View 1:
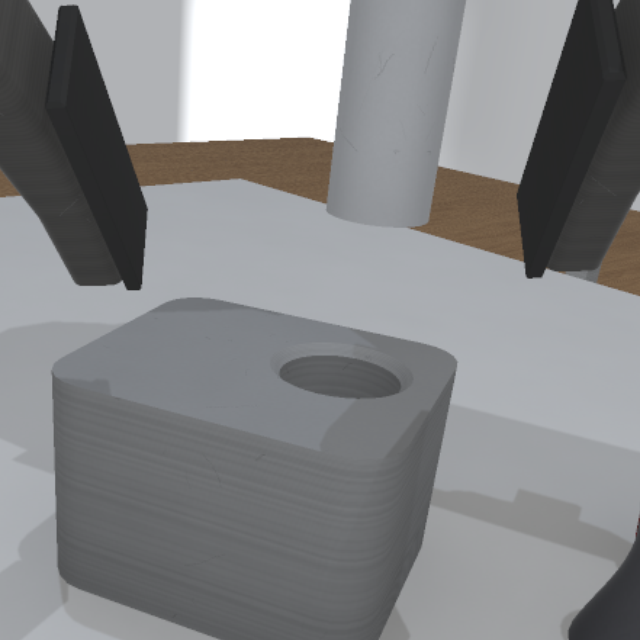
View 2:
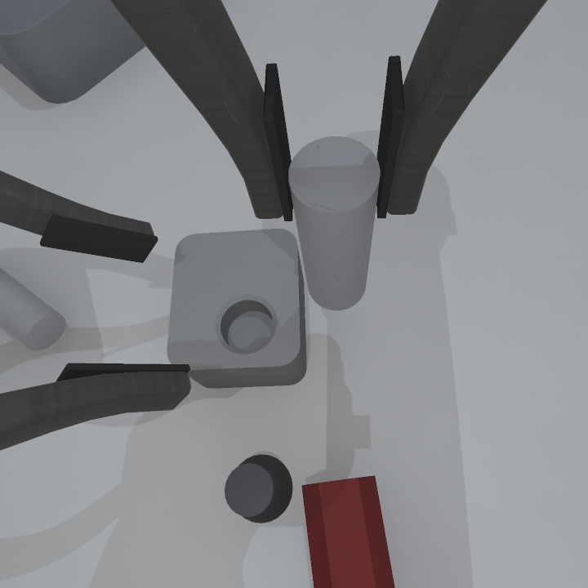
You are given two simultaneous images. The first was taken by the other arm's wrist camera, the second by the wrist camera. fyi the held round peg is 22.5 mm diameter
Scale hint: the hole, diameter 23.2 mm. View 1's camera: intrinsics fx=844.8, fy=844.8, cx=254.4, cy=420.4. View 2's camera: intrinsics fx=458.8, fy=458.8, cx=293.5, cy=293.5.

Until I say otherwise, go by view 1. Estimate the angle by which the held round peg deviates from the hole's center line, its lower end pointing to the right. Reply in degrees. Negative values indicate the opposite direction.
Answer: 0
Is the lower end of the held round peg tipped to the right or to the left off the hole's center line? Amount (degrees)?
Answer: 0 deg
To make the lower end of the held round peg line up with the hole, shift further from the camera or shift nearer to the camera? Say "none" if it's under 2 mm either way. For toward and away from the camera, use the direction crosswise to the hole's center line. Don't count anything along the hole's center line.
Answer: nearer
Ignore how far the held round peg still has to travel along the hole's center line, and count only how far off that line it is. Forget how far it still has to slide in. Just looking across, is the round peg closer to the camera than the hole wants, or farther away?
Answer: farther away
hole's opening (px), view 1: (341, 368)
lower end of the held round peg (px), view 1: (377, 214)
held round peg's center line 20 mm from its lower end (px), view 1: (390, 119)
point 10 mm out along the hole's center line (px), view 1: (347, 318)
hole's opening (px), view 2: (245, 323)
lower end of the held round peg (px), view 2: (336, 283)
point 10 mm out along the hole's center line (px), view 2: (241, 315)
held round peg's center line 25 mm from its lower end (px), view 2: (335, 254)
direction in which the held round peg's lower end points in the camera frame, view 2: [0.10, 0.37, 0.93]
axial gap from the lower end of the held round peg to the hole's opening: 21.2 mm
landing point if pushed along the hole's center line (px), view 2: (336, 302)
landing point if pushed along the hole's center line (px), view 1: (364, 306)
